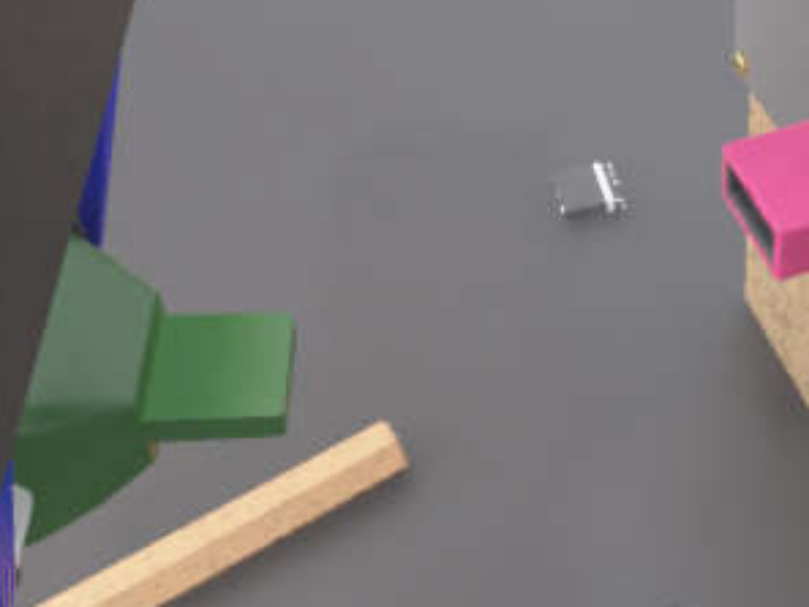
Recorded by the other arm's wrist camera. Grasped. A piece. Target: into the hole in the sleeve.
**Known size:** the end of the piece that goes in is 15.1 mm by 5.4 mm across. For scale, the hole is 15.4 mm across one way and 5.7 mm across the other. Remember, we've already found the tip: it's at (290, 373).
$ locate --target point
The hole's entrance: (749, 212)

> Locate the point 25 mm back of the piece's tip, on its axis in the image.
(72, 380)
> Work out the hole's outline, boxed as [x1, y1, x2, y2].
[727, 164, 772, 262]
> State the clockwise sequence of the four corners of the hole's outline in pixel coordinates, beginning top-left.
(727, 164), (772, 233), (771, 262), (727, 192)
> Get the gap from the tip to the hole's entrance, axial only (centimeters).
6.46 cm
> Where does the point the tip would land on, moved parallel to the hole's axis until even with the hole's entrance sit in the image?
(747, 233)
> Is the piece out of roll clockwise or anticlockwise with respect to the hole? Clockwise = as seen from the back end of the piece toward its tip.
Clockwise
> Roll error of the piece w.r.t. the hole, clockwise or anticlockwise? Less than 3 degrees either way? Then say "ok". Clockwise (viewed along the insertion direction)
Clockwise
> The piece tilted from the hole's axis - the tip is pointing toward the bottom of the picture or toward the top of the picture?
Down
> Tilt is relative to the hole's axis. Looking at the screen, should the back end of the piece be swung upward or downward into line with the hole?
downward
